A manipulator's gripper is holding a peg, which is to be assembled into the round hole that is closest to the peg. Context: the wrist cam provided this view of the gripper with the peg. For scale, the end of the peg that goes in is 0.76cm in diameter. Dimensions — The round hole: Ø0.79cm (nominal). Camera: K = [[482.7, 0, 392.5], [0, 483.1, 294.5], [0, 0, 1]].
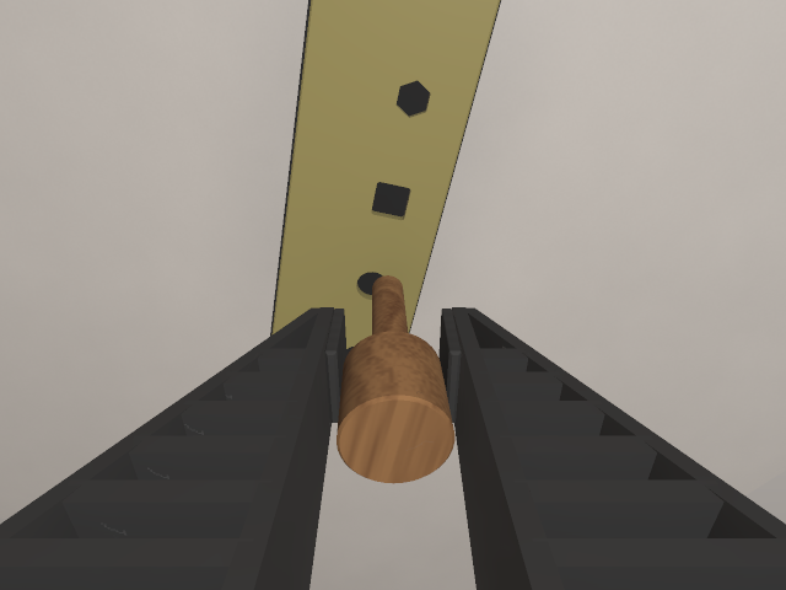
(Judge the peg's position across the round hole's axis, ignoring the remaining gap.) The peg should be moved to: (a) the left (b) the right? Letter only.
a
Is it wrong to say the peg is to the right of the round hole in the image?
No
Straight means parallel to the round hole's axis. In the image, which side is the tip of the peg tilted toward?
Left
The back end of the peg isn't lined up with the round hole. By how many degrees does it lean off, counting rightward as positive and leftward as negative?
+2°
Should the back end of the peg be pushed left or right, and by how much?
Left, 2°
